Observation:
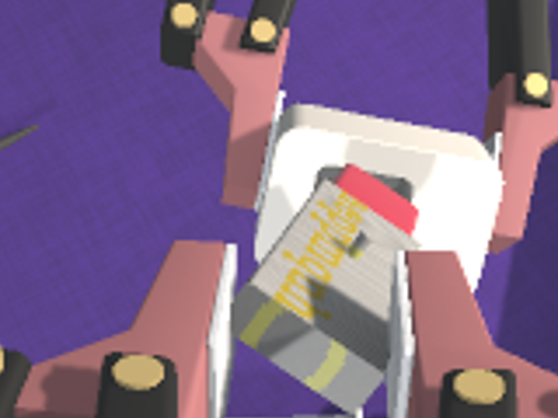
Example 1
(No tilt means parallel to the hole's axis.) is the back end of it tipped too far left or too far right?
left

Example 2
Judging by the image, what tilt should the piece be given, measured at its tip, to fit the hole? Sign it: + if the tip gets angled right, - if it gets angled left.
-11°

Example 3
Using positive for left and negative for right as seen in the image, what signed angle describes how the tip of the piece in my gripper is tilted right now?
-11°

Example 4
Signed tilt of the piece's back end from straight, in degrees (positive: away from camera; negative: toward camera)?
-5°

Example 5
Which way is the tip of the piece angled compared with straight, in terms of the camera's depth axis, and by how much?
Away from the camera, 5°

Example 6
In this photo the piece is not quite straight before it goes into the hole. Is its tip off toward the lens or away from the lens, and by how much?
Away from the lens, 5°

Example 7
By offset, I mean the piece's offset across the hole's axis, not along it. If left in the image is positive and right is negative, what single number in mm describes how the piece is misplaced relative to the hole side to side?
-2.0 mm

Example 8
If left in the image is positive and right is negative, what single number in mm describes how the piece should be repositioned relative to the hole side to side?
+2.0 mm

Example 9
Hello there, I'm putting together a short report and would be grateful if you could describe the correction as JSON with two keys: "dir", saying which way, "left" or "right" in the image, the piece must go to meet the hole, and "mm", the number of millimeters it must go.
{"dir": "left", "mm": 2.0}

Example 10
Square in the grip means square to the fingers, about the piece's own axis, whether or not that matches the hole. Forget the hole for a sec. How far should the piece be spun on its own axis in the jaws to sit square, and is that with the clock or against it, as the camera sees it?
31 degrees against the clock

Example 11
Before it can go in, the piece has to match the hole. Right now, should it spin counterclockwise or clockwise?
counterclockwise
